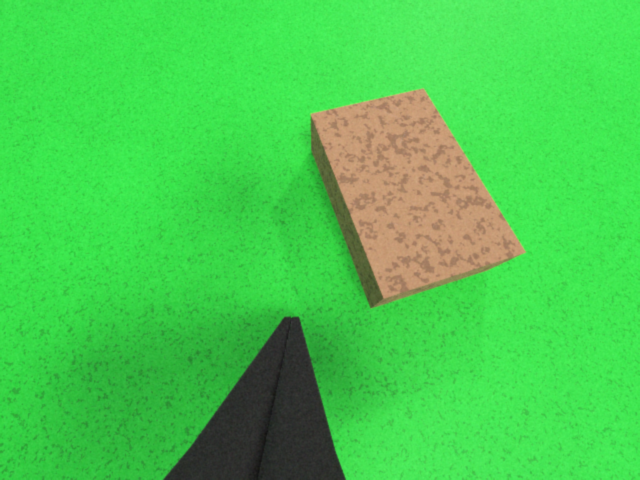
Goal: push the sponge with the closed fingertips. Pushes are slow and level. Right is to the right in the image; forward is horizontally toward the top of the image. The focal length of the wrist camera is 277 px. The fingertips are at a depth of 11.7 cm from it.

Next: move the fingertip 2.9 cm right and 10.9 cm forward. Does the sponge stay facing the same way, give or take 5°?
No

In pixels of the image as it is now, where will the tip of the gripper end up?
[350, 129]

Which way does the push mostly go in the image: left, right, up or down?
up

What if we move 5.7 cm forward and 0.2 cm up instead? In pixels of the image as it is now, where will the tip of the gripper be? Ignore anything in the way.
[296, 208]
